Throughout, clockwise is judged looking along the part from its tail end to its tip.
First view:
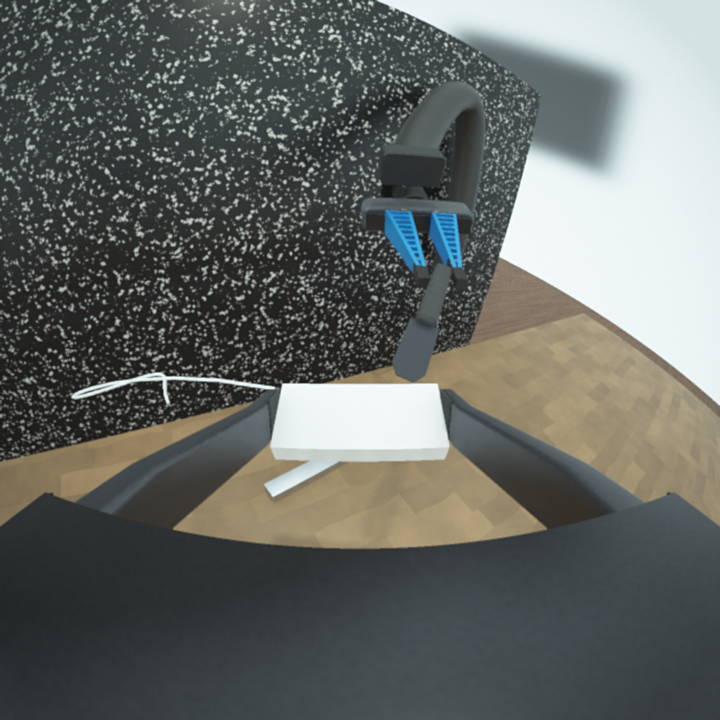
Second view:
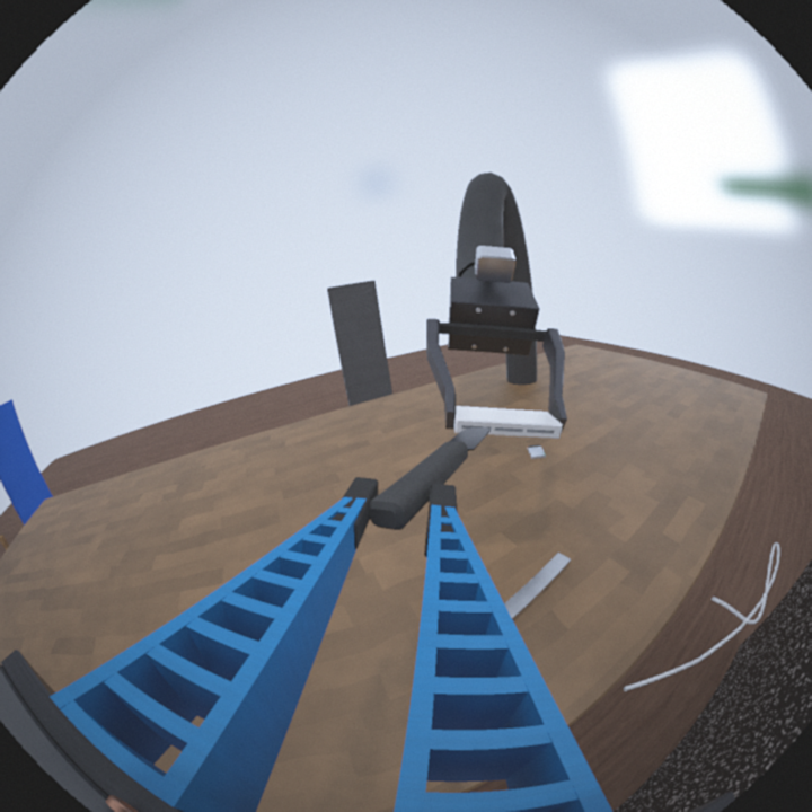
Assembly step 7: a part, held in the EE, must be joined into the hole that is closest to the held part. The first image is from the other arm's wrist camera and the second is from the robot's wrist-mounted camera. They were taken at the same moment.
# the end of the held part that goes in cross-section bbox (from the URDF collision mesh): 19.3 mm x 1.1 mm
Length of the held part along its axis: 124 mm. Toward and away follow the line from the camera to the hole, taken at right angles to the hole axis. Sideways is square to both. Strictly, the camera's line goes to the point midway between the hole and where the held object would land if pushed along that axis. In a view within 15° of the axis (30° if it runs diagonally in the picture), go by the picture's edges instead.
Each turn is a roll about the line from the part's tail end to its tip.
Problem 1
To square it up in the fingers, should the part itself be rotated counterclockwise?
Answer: No
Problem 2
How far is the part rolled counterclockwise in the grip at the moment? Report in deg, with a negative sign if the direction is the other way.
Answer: 12
